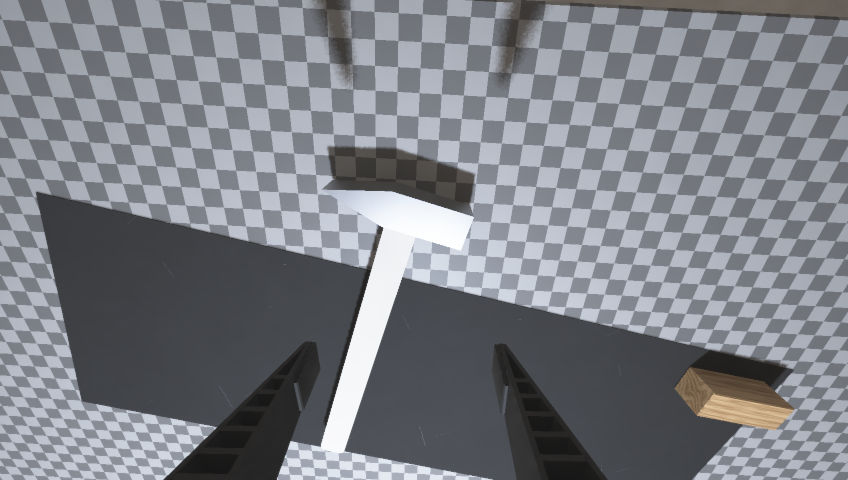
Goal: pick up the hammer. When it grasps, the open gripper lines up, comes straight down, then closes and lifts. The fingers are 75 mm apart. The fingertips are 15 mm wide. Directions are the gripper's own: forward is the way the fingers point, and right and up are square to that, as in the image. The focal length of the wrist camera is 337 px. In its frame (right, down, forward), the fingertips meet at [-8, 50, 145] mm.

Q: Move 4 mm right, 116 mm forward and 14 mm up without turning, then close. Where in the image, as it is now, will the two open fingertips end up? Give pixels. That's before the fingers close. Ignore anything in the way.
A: [370, 226] and [473, 227]

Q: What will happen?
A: It's held firmly, and lifts cleanly.

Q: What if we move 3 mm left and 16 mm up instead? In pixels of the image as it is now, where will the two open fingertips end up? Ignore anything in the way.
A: [306, 325] and [488, 327]
